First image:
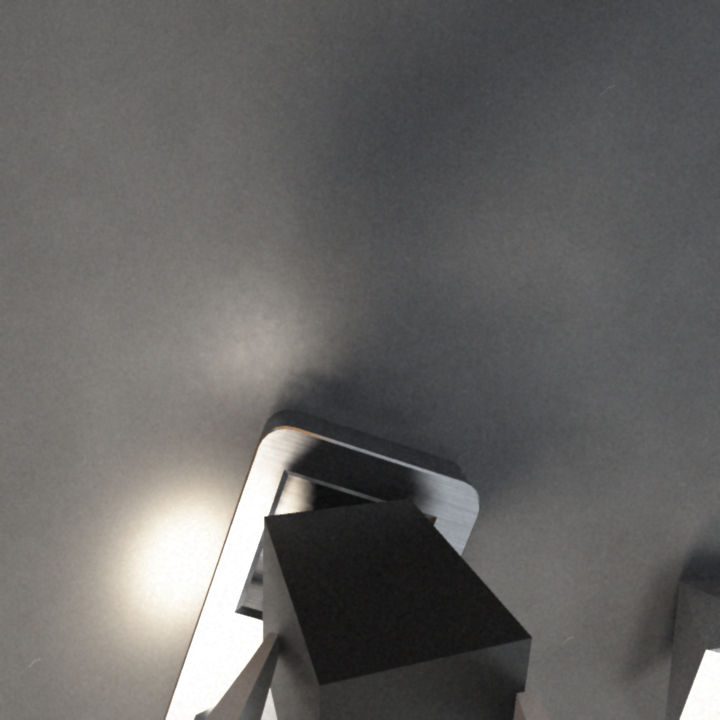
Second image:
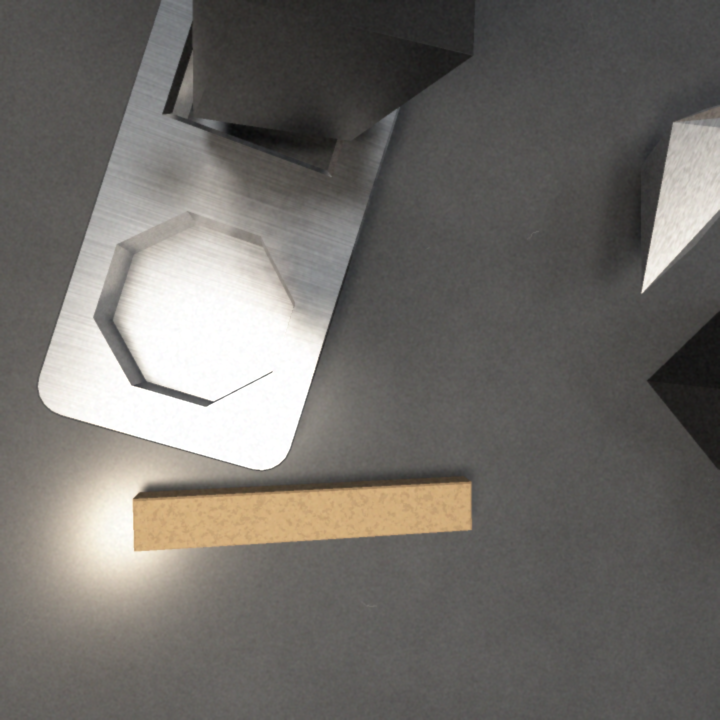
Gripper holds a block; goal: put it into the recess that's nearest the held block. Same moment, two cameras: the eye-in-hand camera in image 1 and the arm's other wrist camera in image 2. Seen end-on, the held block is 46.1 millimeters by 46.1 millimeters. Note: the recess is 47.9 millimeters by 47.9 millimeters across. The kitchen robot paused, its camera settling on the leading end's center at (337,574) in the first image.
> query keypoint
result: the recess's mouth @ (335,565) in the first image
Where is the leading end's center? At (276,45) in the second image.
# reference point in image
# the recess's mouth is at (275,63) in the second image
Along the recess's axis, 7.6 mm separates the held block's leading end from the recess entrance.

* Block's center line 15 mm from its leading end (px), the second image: (292,21)
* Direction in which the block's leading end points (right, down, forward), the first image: [-0.32, -0.23, 0.92]
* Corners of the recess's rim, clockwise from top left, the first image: (288,476), (429,520), (378,647), (241,609)
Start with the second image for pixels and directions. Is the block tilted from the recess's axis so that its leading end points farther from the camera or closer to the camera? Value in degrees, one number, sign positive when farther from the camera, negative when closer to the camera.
4
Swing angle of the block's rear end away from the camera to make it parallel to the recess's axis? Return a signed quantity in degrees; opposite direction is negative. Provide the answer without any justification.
4
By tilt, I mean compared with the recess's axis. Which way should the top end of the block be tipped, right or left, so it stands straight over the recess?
It should be tipped left.
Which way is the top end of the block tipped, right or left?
It's tipped right.
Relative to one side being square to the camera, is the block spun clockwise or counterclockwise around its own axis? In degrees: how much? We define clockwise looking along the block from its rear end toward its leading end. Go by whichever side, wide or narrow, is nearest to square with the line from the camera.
30 degrees counterclockwise
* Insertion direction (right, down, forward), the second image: [-0.14, -0.03, 0.99]
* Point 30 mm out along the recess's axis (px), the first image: (337,624)
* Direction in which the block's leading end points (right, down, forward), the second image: [-0.40, -0.09, 0.91]
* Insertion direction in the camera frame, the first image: [-0.06, -0.17, 0.98]
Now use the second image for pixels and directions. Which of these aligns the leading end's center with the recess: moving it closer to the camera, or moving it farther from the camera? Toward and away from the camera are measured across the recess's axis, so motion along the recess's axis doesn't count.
Closer
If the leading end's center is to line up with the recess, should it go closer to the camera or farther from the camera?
Closer
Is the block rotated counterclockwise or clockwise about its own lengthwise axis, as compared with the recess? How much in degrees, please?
18 degrees counterclockwise
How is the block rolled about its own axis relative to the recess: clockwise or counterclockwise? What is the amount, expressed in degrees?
18 degrees counterclockwise
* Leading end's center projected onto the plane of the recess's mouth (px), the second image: (277,59)
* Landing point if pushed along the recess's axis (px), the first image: (336,561)
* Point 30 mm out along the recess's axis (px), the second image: (274,2)
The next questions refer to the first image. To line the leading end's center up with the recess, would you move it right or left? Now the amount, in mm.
0.5 mm left
